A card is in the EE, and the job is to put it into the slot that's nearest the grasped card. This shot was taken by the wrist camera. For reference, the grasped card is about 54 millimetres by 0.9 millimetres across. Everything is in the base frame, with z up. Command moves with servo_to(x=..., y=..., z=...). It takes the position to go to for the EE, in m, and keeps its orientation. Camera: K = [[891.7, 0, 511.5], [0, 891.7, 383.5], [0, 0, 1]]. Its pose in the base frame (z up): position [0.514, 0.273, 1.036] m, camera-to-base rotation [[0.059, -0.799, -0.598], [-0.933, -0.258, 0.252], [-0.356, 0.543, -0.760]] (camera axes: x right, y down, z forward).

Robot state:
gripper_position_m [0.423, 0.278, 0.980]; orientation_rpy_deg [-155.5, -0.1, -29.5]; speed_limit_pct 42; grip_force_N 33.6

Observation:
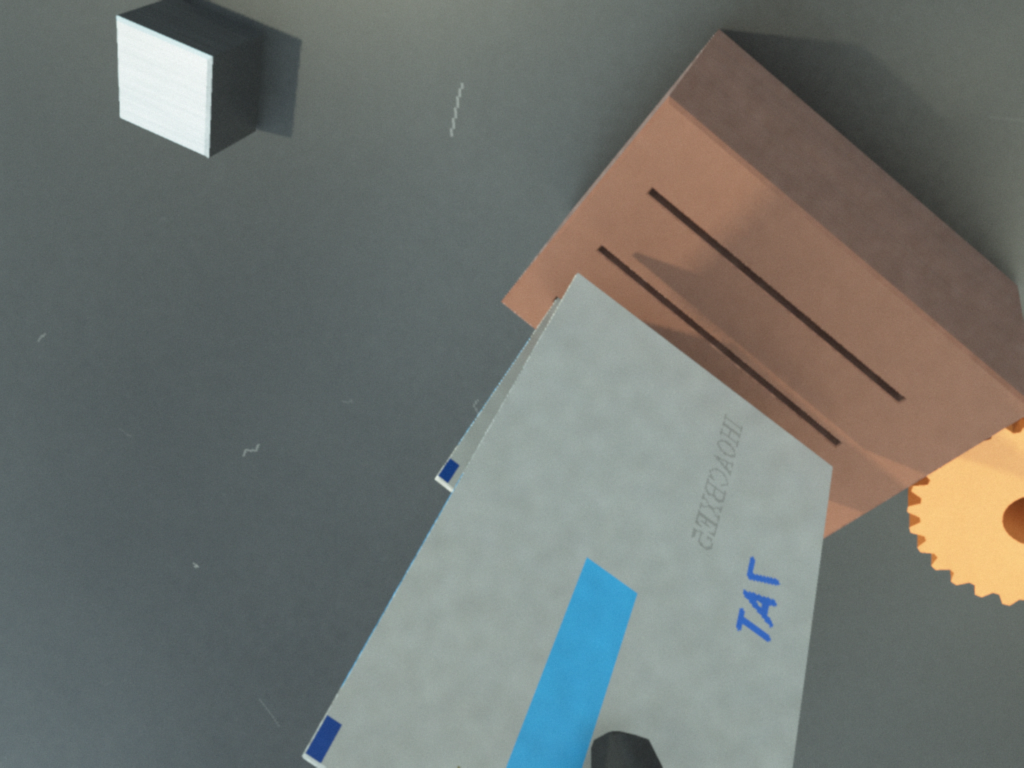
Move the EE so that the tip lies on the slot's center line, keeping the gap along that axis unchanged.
servo_to(x=0.422, y=0.277, z=0.980)

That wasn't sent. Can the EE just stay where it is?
servo_to(x=0.423, y=0.278, z=0.980)
